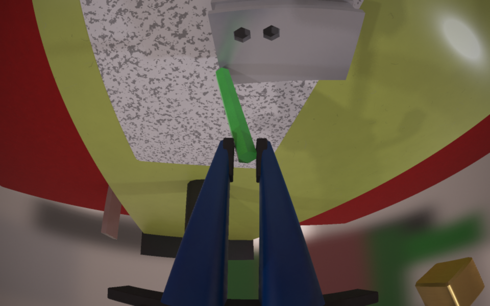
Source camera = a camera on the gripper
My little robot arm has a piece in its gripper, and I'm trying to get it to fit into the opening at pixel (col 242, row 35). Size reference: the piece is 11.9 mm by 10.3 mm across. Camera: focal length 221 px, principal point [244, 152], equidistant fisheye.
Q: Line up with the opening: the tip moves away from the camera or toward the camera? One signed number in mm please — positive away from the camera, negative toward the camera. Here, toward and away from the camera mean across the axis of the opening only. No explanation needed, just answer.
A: -33.3

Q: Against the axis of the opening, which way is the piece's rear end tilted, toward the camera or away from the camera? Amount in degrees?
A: Toward, 6°

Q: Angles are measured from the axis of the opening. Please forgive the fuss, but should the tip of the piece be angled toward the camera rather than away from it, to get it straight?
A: Yes

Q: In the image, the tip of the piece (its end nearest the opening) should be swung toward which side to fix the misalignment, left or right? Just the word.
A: right

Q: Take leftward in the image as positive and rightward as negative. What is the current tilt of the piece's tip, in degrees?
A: 12°

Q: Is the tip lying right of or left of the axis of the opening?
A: Left

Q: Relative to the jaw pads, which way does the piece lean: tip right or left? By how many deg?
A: Left, 14°

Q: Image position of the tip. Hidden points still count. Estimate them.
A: [222, 73]

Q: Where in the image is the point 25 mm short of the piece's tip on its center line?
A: [227, 92]

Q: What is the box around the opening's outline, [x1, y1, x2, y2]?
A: [233, 27, 250, 42]

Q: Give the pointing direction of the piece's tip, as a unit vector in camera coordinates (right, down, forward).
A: [-0.24, -0.80, 0.55]

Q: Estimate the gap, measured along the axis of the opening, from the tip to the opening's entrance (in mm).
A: 5.5 mm

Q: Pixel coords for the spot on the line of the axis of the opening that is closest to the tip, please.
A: [242, 38]

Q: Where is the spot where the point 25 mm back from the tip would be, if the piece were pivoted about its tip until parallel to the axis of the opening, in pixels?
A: [221, 95]

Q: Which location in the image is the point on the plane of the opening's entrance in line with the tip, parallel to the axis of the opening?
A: [222, 69]
